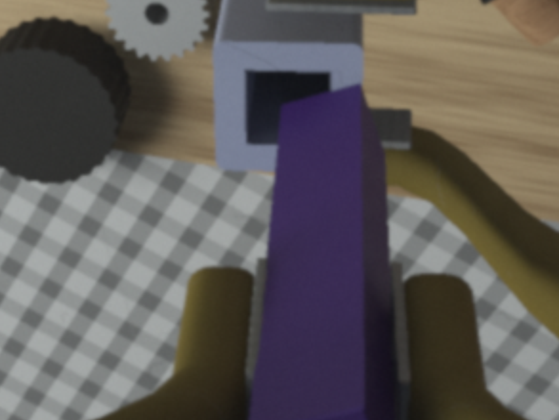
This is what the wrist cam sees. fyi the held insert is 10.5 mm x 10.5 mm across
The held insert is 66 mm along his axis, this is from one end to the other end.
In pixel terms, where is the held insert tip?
(333, 128)

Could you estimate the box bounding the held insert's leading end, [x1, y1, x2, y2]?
[281, 82, 385, 173]

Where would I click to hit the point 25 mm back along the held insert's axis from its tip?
(331, 228)

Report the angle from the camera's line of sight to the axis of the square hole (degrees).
29

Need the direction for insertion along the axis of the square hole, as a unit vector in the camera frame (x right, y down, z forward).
[0.11, -0.41, 0.90]

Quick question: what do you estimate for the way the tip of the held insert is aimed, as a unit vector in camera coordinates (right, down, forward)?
[0.11, -0.36, 0.93]

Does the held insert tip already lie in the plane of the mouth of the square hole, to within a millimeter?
Yes

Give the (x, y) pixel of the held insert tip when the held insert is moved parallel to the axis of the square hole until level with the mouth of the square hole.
(333, 126)

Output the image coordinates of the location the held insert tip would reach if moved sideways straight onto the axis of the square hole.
(287, 110)

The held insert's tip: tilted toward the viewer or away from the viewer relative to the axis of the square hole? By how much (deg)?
4° away

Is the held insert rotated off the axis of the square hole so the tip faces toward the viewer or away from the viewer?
Away

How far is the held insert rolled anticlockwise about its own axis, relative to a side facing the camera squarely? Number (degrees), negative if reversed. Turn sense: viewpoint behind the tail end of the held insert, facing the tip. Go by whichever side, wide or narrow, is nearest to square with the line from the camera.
19

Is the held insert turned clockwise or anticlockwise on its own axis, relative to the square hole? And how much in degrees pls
19° anticlockwise

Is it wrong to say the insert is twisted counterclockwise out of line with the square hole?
No

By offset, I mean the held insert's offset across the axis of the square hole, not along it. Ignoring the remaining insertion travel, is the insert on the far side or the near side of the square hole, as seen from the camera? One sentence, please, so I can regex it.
It is on the far side.

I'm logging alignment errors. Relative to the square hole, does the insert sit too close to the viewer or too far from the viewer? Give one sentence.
It sits too far from the viewer.

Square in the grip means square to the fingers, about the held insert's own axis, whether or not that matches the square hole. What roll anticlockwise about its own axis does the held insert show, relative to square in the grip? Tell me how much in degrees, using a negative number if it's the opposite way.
19

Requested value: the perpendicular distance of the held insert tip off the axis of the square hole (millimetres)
6
